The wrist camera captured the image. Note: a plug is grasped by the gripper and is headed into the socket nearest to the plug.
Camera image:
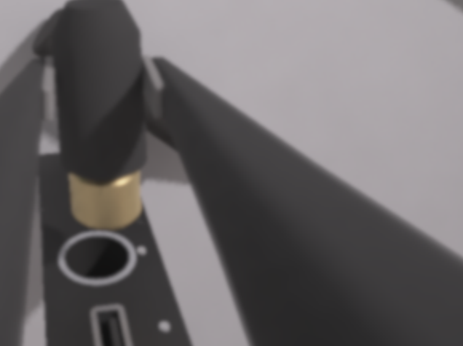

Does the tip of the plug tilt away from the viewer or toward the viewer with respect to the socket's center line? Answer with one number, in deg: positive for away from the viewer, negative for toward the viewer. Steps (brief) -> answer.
If it were straight, the plug would be seen about 57° from end-on
It's seen about 57° from end-on
Its back end leans 57 - 57 = 0°
So: 0

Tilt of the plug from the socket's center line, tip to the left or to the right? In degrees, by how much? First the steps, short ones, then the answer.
Tip at (106, 216)
30 mm back along its center line: (99, 88)
If it were straight, that would be at (98, 88)
The difference has a component of 0.6 px to the right
At about 4.58 px/mm, that's 0.6 / 4.58 = 0.1 mm
Its back end leans asin(0.1 / 30) = 0° that way
So: 0°

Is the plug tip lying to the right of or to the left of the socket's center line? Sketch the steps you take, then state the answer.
Tip at (106, 216), socket at (97, 256)
Gap along the axis ≈ 14.0 mm
Pushed straight in, it lands at (110, 273)
Its miss has a component of 12.4 px to the right
Scale that way ≈ 4.3 px/mm
Offset = 12.4 / 4.3 = 2.9 mm
So: right

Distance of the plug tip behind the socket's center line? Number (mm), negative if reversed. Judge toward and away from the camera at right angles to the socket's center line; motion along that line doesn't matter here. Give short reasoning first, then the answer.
Tip at (106, 216), socket at (97, 256)
Gap along the axis ≈ 14.0 mm
Pushed straight in, it lands at (110, 273)
Its miss has a component of 17.7 px toward the viewer
Scale that way ≈ 3.0 px/mm
Offset = 17.7 / 3.0 = 5.9 mm
So: -5.9
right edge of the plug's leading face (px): (131, 215)
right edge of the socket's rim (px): (130, 254)
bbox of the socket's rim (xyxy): [64, 235, 130, 280]
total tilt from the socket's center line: 1°
